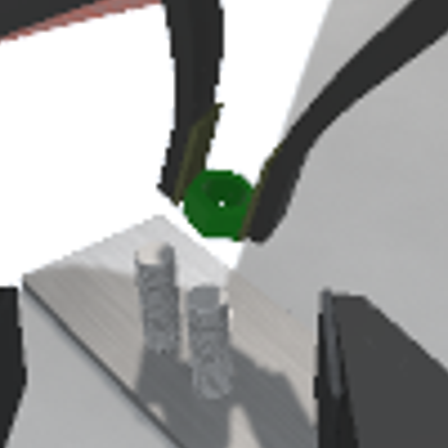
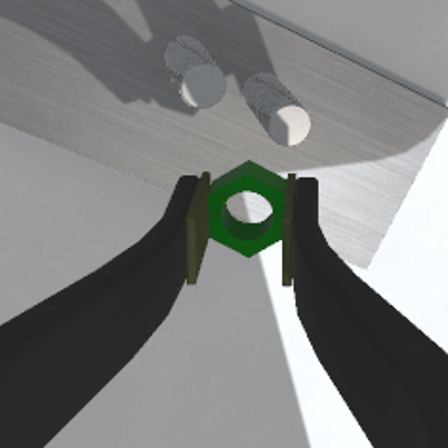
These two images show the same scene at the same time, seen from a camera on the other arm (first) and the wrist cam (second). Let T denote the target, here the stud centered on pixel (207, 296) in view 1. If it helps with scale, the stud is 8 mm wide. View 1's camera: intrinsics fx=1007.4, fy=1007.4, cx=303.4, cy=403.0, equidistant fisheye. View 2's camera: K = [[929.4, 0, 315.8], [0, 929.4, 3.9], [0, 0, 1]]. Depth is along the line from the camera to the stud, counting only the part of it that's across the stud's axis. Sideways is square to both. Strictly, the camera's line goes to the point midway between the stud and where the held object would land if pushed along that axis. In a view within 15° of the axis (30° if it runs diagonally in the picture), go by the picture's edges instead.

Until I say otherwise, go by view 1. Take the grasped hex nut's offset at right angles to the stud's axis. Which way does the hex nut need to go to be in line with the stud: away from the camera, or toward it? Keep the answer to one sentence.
It needs to go toward the camera.

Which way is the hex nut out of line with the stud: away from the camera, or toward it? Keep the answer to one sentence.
It is out of line away from the camera.

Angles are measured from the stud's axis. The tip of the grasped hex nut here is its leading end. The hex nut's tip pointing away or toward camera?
away

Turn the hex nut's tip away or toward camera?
toward

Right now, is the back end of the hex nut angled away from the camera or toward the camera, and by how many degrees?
Toward the camera, 9 degrees

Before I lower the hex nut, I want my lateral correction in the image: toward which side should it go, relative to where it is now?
The left.

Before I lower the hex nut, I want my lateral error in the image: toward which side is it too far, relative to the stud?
The right.

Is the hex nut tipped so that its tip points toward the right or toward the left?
Its tip points toward the left.
